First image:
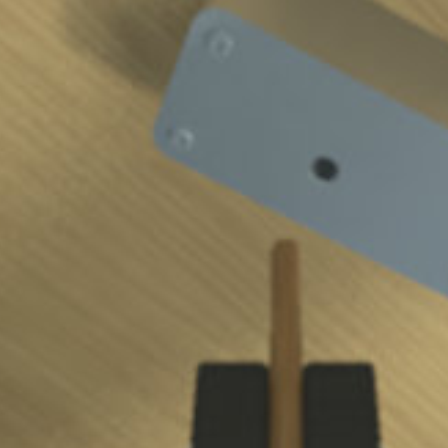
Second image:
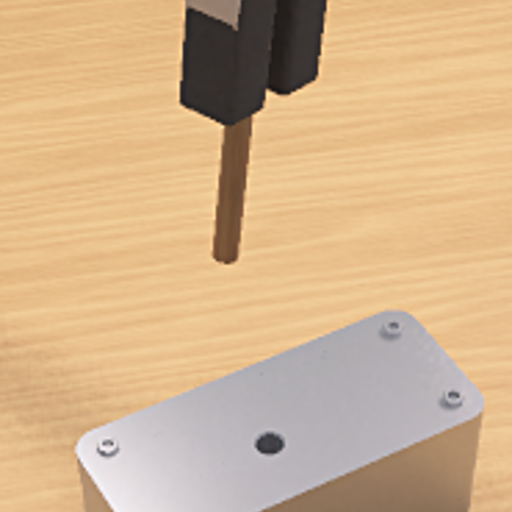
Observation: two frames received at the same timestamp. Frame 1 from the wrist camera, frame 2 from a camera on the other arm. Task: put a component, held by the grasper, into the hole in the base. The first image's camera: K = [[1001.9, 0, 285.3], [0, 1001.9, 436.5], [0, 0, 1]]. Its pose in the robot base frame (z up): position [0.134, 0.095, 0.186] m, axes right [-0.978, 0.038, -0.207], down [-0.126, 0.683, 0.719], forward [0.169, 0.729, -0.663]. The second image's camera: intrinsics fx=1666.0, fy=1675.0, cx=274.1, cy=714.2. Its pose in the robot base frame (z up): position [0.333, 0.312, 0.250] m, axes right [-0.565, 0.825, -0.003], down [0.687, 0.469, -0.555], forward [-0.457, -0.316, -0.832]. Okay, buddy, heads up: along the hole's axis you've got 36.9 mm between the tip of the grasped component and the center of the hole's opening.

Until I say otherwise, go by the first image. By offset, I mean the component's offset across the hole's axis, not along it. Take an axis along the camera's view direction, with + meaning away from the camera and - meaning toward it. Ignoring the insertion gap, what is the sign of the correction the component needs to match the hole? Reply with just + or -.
+
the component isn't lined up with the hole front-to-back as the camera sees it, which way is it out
forward, toward the camera
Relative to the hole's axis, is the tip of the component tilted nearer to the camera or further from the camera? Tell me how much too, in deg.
further, 4 degrees
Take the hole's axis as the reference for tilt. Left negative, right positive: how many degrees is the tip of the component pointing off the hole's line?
-11°
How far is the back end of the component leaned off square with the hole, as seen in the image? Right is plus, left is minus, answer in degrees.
11°
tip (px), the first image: [285, 250]
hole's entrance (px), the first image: [323, 170]
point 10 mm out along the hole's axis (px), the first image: [313, 201]
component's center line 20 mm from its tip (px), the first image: [285, 337]
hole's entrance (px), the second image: [269, 443]
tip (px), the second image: [225, 256]
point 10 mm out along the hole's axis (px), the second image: [269, 403]
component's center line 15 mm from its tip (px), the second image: [233, 170]
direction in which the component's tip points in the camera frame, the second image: [-0.11, 0.69, 0.72]
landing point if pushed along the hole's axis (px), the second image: [231, 417]
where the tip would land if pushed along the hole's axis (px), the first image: [329, 124]
